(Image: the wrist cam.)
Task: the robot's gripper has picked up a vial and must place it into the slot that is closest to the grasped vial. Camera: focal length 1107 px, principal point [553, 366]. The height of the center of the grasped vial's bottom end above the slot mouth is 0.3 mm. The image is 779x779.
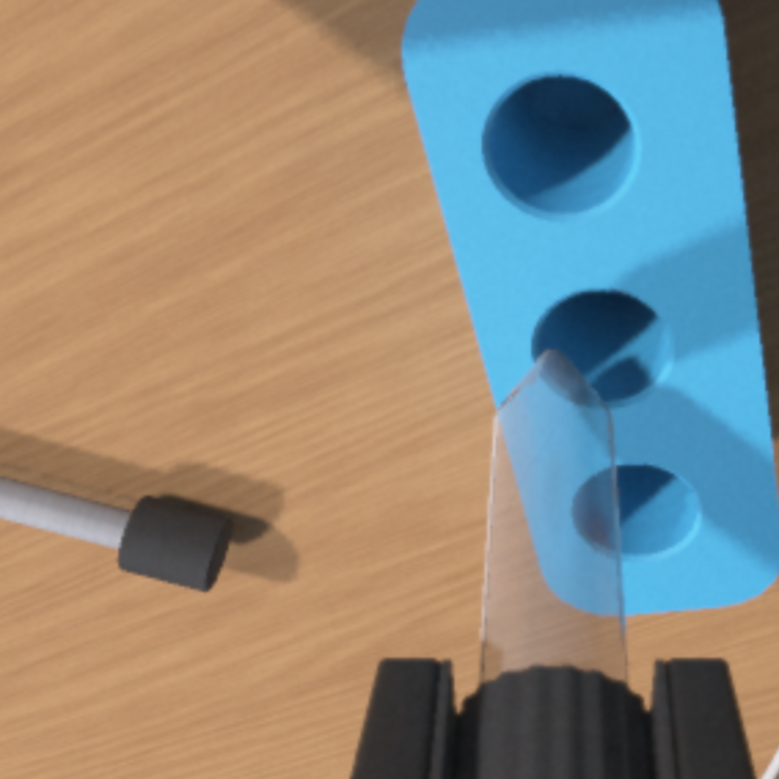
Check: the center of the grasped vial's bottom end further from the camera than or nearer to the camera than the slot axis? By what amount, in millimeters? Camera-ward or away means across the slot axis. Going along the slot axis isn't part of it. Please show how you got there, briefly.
Tip at [553, 360], slot at [602, 350]
Gap along the axis ≈ 0.3 mm
Pushed straight in, it lands at [553, 358]
Its miss has a component of 13.7 px further from the camera
Scale that way ≈ 7.42 px/mm
Offset = 13.7 / 7.42 = 1.8 mm
Answer: Further, 1.8 mm
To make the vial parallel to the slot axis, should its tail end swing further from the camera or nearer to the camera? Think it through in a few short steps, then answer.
Tip at [553, 360]
50 mm back along its center line: [553, 756]
If it were straight, that would be at [502, 716]
The difference has a component of 37.5 px further from the camera
At about 8.42 px/mm, that's 37.5 / 8.42 = 4.5 mm
Its tail end leans asin(4.5 / 50) = 5° that way, so its tip points nearer to the camera
Answer: Nearer
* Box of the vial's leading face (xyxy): [539, 349, 567, 371]
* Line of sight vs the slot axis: 32°
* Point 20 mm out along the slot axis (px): [594, 459]
